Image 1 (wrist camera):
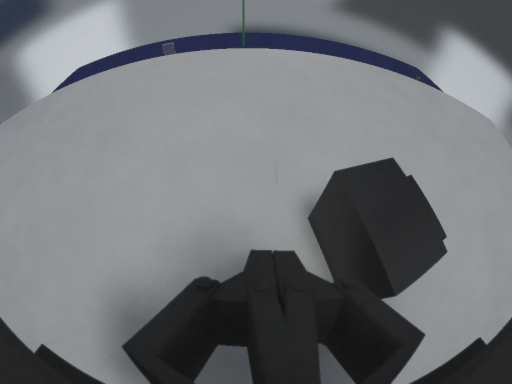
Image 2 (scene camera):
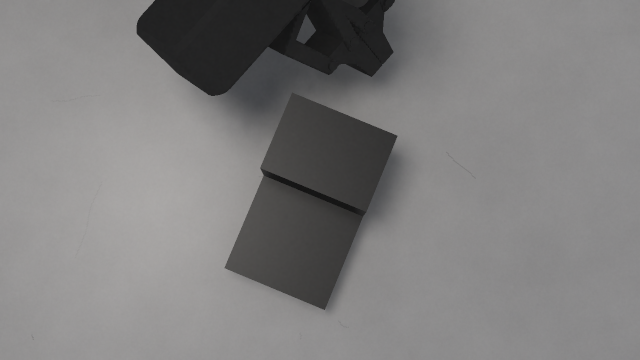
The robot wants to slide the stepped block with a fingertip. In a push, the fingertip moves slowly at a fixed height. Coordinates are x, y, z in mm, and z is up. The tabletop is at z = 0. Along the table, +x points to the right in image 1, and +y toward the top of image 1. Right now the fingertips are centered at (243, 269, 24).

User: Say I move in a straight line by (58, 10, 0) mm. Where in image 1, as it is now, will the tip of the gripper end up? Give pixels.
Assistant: (387, 242)

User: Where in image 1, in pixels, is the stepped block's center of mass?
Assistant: (385, 229)

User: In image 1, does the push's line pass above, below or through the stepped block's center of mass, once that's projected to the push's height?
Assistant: Below it

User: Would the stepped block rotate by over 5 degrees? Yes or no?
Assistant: Yes
